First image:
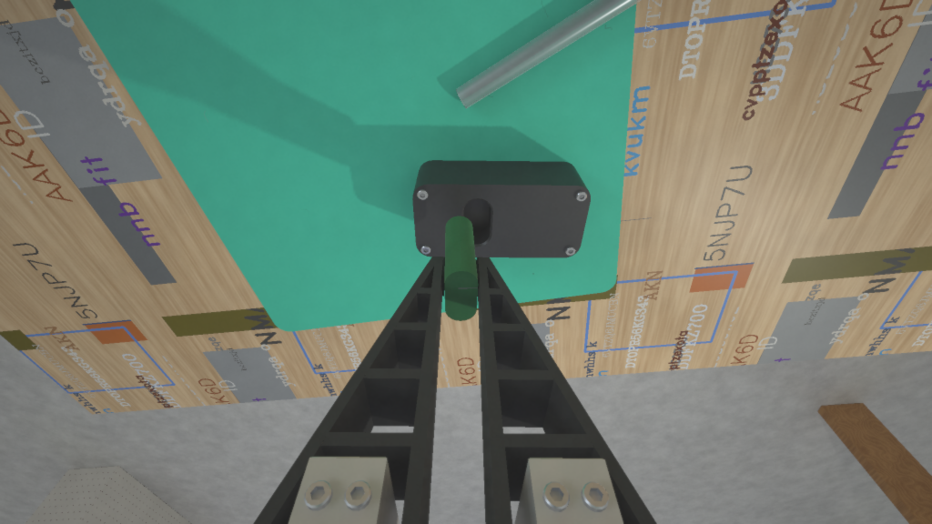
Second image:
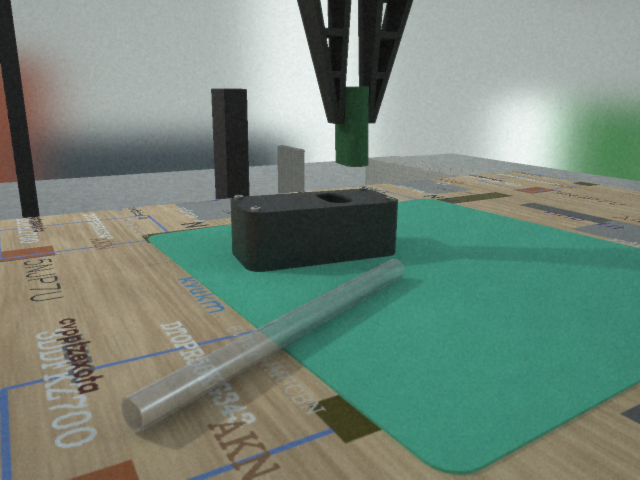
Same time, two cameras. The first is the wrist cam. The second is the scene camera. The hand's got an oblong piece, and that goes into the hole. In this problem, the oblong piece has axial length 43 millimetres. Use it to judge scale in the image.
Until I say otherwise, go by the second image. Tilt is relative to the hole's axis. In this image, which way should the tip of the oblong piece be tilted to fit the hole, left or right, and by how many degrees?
Left, 2 degrees
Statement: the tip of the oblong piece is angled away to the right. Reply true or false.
true
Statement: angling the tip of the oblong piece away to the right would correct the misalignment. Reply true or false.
false
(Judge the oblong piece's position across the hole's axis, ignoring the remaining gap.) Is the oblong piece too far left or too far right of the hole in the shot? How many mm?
Right, 9.6 mm
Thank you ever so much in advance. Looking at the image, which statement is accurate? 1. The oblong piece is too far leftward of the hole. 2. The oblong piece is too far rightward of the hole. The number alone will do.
2
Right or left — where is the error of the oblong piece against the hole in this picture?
Right
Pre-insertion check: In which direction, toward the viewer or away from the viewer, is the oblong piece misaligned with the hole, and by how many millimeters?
Away from the viewer, 2.0 mm
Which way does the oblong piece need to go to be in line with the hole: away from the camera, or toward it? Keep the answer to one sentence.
It needs to go toward the camera.
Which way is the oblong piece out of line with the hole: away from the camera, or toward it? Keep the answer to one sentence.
It is out of line away from the camera.
